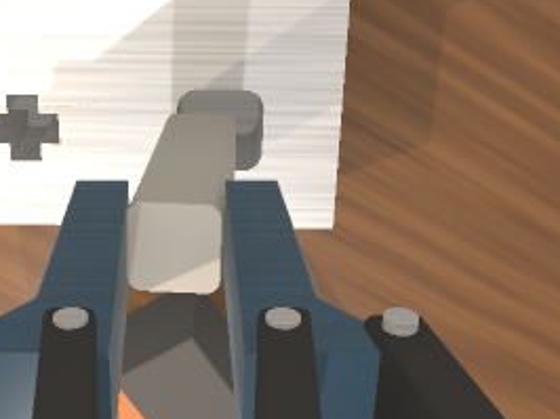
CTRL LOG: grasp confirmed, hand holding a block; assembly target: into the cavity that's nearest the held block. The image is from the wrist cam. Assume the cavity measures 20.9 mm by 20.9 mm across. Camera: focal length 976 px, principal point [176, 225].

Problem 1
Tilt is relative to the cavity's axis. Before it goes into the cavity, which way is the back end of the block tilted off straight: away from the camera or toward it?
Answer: The back end is tilted 6° toward the camera.

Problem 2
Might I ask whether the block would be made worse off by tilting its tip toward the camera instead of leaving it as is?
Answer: No

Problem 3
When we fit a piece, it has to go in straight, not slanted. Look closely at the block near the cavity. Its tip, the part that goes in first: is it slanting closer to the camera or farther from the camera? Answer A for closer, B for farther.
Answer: B

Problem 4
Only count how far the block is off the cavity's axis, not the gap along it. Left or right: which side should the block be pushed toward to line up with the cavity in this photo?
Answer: right

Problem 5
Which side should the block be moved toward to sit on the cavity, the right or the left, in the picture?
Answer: right

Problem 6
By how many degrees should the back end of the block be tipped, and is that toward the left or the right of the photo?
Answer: 3°, toward the right.
